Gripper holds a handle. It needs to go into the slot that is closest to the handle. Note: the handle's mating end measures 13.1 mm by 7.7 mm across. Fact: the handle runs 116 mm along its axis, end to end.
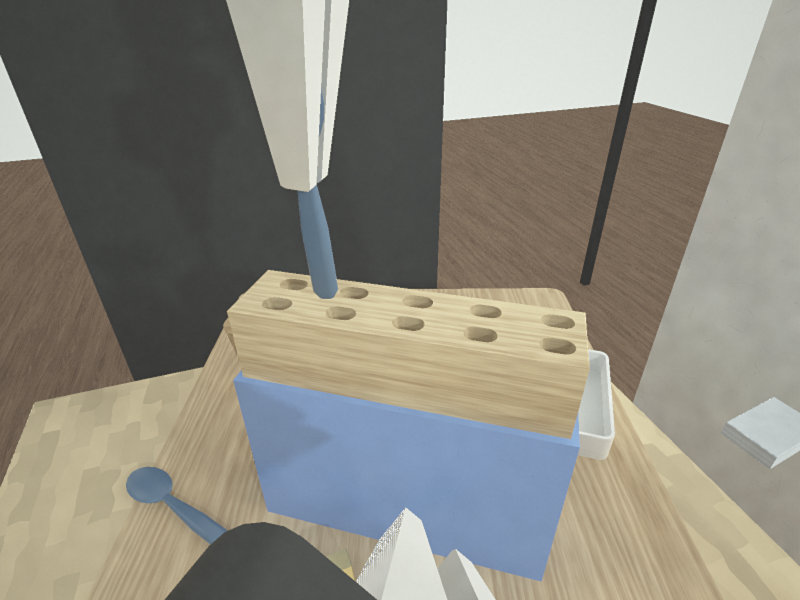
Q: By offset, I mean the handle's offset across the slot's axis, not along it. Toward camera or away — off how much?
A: 3 mm toward the camera.
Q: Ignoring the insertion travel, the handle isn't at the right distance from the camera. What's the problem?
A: It's too close to the camera.
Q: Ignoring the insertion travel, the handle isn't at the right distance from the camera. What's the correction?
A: Move it farther from the camera.
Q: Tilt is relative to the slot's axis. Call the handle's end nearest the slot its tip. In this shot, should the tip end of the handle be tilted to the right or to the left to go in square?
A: It should be tilted to the left.
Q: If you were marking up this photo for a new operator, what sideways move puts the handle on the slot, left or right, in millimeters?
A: Right, 6 mm
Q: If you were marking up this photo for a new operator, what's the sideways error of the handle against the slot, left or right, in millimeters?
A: Left, 6 mm
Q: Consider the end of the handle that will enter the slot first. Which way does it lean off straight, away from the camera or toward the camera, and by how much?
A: Toward the camera, 2°
